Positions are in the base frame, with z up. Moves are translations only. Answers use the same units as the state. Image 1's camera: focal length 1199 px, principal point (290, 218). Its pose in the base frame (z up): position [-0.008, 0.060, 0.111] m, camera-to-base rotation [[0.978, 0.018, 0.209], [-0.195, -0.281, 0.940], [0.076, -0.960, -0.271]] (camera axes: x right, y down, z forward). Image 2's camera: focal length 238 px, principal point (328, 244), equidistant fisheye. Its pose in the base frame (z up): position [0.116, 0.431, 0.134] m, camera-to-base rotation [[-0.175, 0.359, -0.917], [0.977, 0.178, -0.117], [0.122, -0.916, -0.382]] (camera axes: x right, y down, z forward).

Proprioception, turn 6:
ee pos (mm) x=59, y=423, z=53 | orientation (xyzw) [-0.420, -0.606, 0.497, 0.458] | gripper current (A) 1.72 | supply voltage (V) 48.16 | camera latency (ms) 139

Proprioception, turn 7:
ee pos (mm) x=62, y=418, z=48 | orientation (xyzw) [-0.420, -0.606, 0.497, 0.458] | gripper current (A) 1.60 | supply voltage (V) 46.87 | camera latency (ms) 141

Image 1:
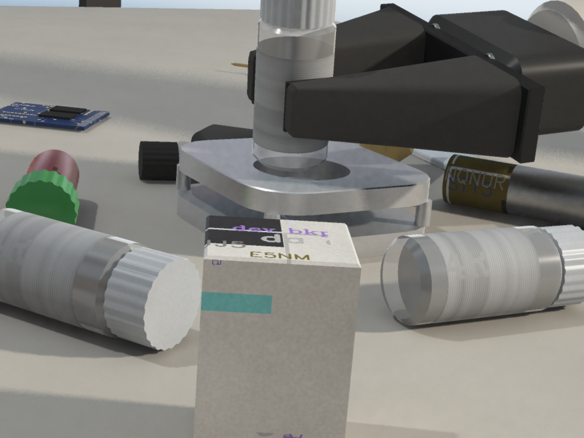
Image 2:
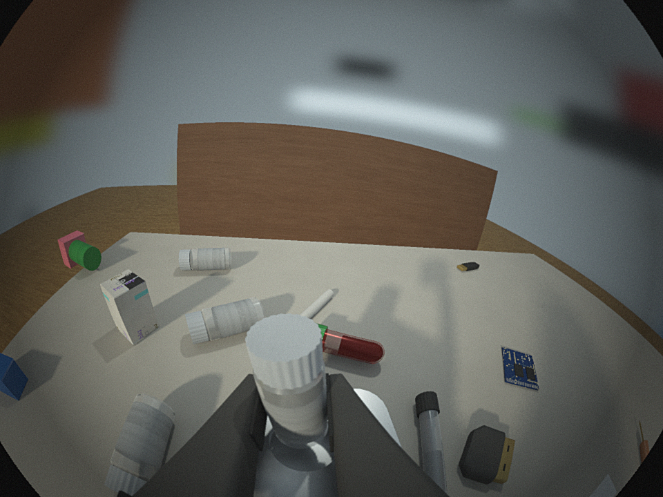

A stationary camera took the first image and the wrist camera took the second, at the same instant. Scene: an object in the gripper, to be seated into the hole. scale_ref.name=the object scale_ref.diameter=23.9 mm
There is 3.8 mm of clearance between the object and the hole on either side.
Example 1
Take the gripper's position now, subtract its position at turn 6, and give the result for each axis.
x=3, y=-5, z=-5
